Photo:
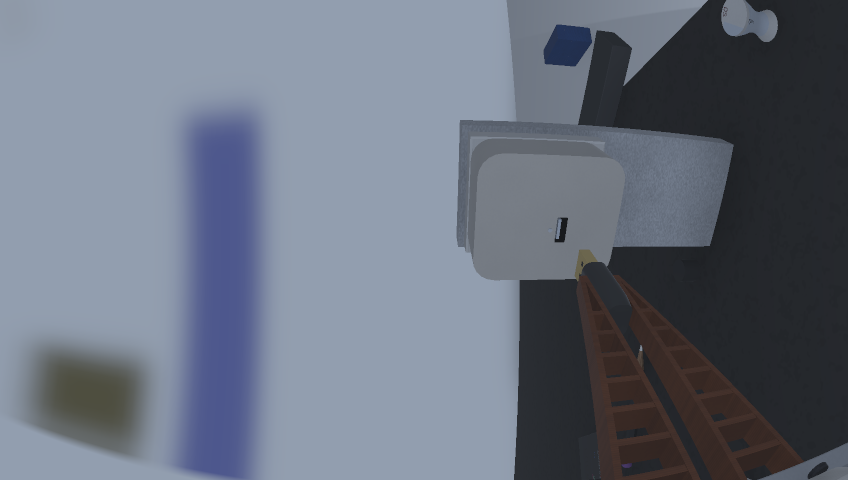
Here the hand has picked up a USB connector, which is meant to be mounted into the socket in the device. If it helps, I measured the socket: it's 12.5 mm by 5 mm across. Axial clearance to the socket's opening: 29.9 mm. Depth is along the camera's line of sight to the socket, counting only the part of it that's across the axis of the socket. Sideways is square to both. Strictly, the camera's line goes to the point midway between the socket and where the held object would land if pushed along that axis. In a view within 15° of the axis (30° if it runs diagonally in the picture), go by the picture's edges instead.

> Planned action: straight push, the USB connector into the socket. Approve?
Yes. It's lined up and straight, so guide it straight in.

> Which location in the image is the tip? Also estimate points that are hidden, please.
x=581, y=262

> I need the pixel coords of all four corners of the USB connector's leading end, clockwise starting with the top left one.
x=579, y=249, x=589, y=249, x=584, y=275, x=574, y=276

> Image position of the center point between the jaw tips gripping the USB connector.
x=597, y=283

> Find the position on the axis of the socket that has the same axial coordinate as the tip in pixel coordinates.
x=581, y=262

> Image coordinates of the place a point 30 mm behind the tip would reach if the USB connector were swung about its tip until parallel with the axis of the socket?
x=608, y=306

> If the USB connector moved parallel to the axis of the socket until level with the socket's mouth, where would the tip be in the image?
x=561, y=230
